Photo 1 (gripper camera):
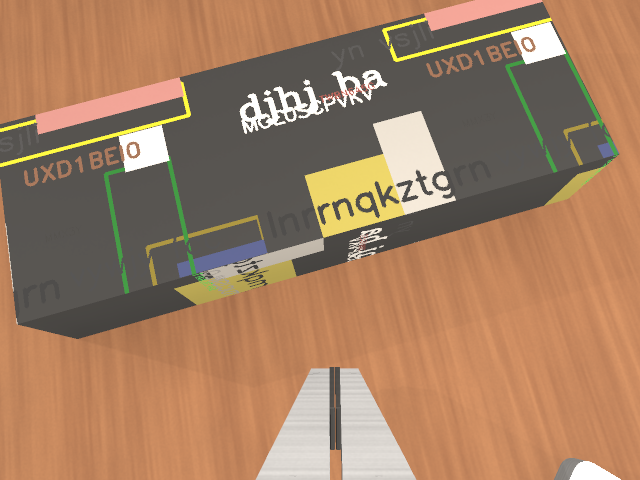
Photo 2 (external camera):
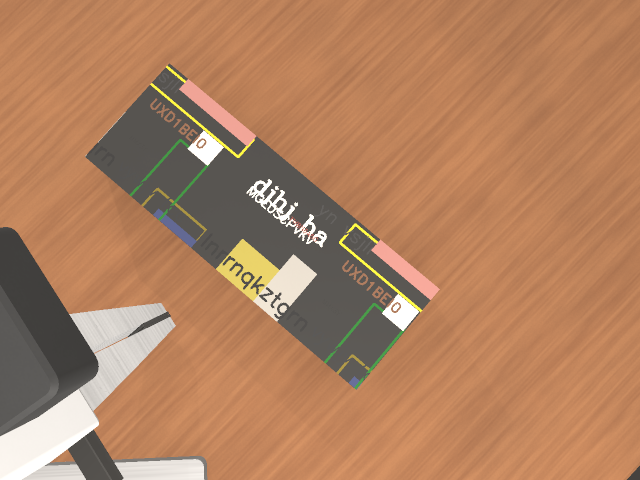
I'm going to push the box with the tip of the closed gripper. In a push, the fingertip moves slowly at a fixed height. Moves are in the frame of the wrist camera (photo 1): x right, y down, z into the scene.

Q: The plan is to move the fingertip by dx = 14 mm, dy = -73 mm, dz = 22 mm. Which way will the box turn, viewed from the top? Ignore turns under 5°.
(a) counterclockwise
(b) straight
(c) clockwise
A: a

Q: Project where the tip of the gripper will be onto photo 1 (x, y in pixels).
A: (371, 164)

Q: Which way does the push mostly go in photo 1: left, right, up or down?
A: up
